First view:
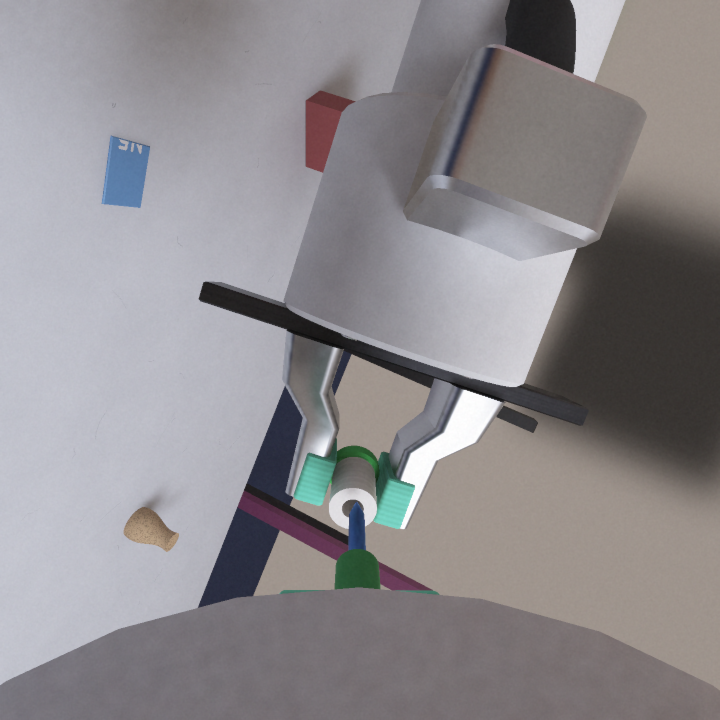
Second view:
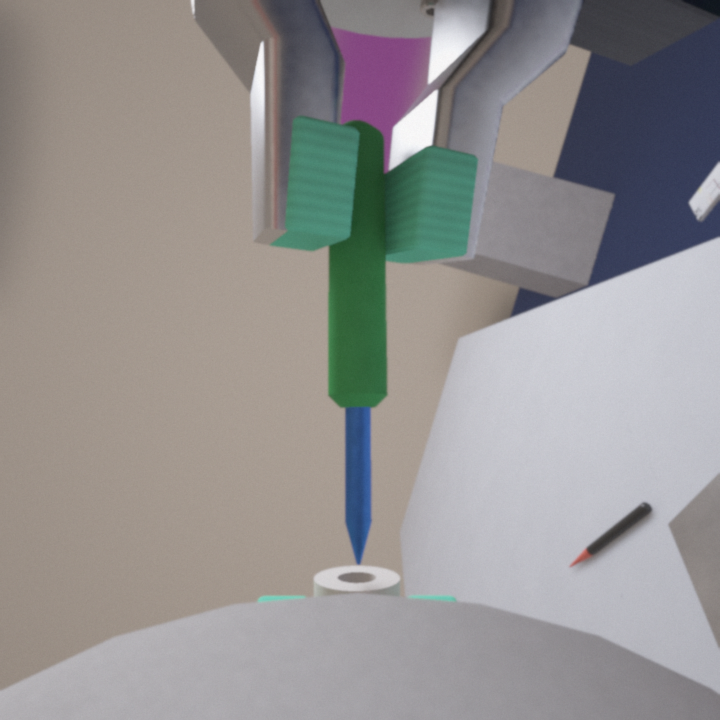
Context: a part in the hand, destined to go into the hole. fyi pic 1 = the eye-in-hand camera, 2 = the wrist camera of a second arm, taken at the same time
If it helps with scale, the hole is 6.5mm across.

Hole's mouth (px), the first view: (352, 508)
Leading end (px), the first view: (356, 502)
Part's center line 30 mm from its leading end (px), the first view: (357, 578)
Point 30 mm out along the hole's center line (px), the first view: (350, 587)
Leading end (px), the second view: (358, 564)
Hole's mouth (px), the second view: (356, 577)
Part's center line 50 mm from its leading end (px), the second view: (357, 259)
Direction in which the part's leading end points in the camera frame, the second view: [0.01, 0.99, -0.14]
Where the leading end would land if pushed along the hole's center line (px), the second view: (358, 585)
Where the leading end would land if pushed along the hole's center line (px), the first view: (356, 496)
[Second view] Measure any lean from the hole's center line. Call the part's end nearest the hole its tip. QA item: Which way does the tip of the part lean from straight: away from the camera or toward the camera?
The tip leans 2° away from the camera.
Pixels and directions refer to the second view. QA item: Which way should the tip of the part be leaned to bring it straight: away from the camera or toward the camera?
The tip should be leaned 2° toward the camera.
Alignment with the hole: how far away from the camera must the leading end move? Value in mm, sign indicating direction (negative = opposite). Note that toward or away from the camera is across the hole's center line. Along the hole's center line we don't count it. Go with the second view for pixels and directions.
4
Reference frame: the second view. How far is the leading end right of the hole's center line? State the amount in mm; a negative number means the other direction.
0
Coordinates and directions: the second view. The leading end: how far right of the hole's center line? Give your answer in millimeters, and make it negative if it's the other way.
0
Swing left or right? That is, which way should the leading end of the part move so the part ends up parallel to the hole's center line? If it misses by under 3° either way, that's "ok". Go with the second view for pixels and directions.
ok
